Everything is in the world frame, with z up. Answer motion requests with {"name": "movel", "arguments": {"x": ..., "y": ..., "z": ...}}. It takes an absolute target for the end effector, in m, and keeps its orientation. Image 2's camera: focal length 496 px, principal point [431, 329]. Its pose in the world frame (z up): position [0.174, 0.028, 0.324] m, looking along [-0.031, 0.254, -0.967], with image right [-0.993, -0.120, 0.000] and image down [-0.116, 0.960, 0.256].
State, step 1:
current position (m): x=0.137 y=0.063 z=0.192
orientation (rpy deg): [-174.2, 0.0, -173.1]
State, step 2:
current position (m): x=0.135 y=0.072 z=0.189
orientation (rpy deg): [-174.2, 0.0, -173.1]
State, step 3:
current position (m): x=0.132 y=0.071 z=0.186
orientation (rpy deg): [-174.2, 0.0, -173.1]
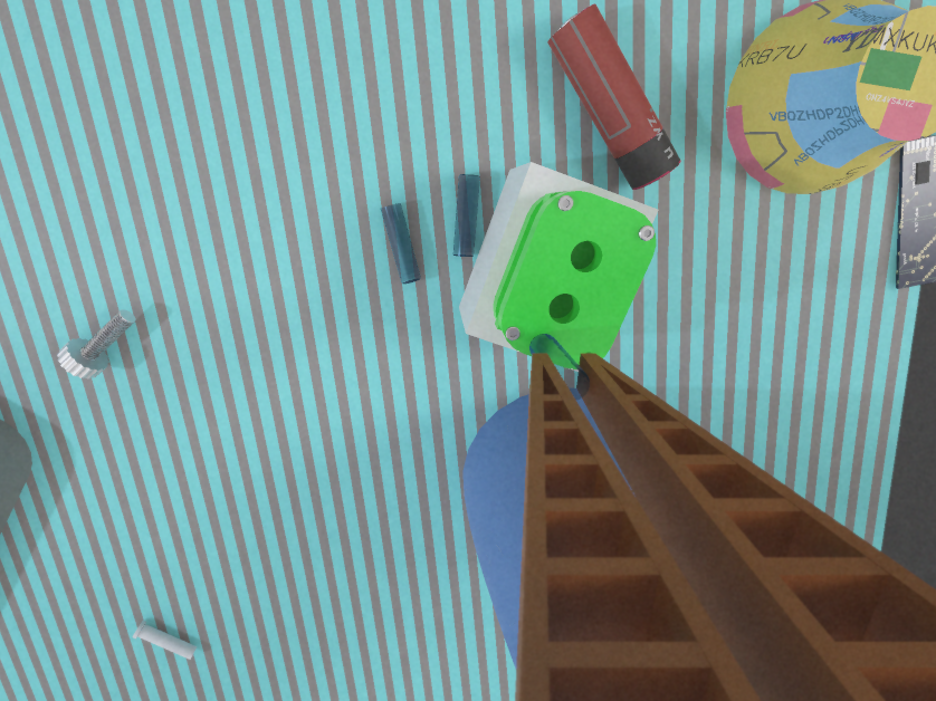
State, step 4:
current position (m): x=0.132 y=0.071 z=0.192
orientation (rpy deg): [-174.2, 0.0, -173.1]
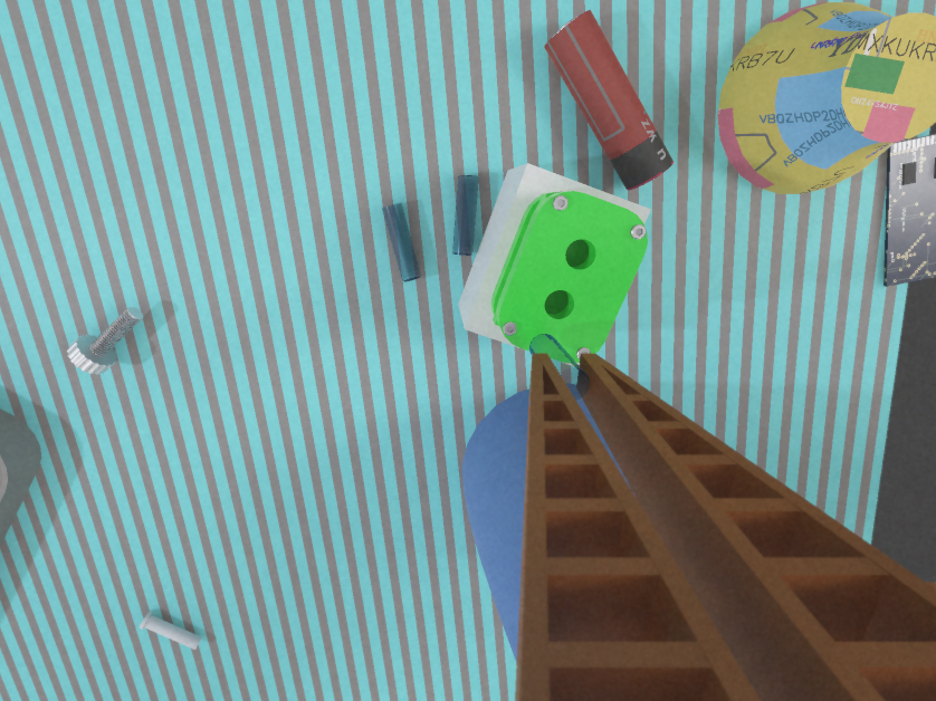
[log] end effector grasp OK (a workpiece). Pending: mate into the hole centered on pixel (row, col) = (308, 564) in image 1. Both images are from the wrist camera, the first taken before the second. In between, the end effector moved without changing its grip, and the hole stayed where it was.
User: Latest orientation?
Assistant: [-174.2, 0.0, -173.1]

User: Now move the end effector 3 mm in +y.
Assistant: {"name": "movel", "arguments": {"x": 0.132, "y": 0.074, "z": 0.192}}

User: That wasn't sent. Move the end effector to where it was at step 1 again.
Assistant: {"name": "movel", "arguments": {"x": 0.137, "y": 0.063, "z": 0.192}}
